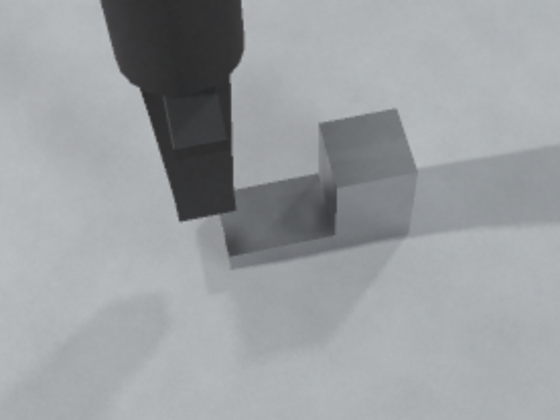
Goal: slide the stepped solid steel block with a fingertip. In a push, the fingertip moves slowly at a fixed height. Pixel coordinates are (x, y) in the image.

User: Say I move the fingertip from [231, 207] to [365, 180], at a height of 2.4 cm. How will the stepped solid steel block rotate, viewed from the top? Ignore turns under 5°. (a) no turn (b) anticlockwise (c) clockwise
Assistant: a
